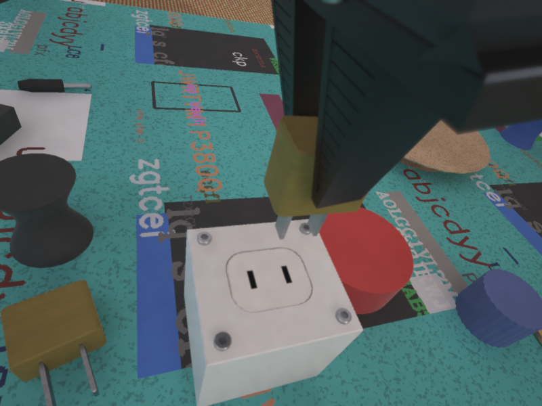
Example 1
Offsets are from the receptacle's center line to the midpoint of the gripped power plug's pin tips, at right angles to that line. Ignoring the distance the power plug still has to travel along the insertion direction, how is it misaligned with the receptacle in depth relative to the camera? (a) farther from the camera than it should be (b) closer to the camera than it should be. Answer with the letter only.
a
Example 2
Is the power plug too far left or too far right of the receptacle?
right
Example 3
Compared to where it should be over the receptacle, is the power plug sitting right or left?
right
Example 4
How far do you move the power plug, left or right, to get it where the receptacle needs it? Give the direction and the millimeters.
2 mm left
